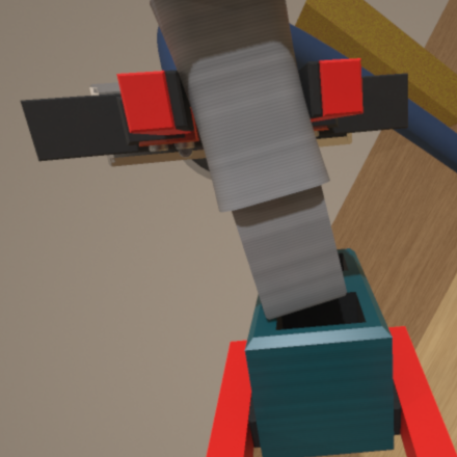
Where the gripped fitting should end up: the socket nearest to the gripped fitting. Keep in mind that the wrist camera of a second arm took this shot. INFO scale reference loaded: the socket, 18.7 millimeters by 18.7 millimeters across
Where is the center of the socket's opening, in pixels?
(319, 309)

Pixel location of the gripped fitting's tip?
(300, 296)

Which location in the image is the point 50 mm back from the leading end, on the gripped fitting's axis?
(231, 53)

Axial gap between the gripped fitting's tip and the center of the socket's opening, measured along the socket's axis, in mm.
1.9 mm

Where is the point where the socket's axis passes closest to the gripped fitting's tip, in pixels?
(318, 301)

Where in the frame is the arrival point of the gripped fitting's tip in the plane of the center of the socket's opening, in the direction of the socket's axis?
(301, 303)

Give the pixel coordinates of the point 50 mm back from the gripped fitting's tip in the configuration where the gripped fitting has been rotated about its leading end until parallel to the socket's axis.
(275, 45)

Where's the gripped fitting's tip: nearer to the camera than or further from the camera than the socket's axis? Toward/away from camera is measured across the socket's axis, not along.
Further

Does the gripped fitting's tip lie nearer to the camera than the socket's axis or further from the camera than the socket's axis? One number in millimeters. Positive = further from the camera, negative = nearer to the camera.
+4.6

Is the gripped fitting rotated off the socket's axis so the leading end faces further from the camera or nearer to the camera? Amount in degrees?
Nearer, 1 deg

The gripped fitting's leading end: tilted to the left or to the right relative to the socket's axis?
Right

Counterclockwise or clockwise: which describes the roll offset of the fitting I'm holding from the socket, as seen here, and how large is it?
Counterclockwise, 10°.

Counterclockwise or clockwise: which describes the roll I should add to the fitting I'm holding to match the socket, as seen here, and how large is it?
Clockwise, 10°.

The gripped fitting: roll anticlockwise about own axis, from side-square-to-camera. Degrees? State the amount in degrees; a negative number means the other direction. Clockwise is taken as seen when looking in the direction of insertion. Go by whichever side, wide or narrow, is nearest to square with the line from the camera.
+5
